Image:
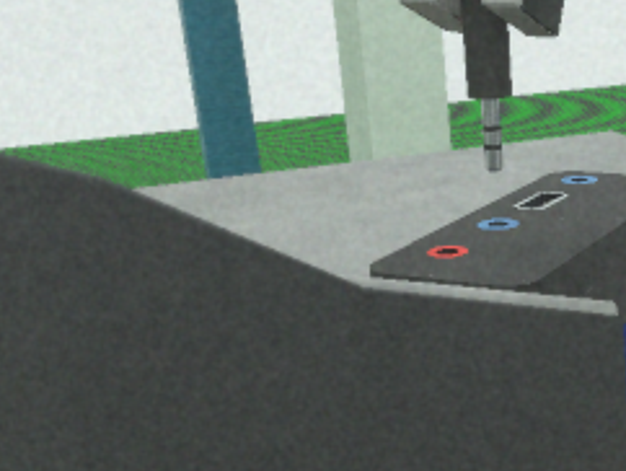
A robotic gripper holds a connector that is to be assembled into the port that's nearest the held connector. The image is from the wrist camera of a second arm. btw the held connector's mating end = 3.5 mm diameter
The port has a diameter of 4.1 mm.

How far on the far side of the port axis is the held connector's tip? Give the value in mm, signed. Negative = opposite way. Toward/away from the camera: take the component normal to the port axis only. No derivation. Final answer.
0
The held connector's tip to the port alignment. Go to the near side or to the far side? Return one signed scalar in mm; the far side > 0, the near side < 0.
0
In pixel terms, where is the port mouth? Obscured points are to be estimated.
(498, 224)
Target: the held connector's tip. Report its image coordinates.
(494, 170)
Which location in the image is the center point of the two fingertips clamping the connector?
(481, 20)
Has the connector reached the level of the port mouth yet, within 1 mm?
no
